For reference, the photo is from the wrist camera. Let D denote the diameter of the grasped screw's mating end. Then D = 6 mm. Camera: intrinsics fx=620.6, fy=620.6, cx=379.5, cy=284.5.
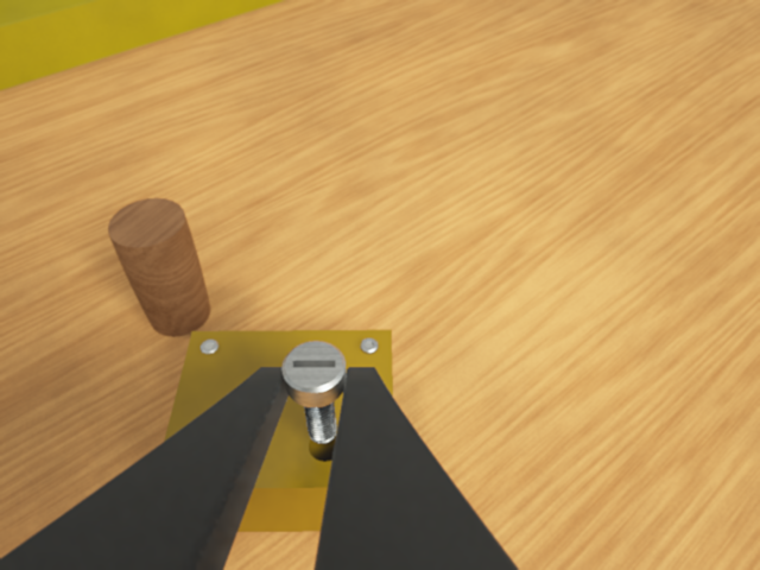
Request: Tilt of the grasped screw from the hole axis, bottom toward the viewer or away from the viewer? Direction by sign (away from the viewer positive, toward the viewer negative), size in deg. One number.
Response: 0
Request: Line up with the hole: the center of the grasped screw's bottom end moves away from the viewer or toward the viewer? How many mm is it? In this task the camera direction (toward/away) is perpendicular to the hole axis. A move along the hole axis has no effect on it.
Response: 0.6 mm toward
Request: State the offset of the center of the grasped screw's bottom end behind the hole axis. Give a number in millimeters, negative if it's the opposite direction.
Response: +0.6
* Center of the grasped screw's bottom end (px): (322, 431)
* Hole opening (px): (325, 445)
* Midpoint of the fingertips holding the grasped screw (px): (318, 379)
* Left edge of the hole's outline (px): (308, 448)
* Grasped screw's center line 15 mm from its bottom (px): (317, 390)
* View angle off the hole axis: 29°
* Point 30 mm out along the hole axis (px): (314, 362)
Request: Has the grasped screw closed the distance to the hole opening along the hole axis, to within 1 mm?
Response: No
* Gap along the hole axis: 5.2 mm
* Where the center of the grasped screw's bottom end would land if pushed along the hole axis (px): (324, 443)
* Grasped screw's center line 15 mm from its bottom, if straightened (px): (316, 390)
